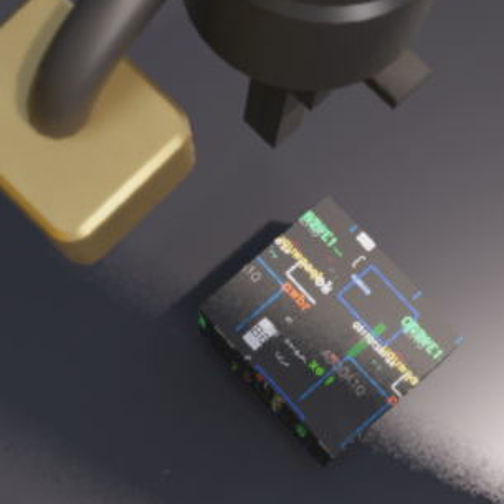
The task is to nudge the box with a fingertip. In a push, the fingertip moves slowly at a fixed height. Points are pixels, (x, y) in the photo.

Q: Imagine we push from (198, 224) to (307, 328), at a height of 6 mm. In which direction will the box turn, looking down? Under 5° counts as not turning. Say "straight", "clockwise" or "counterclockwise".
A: straight
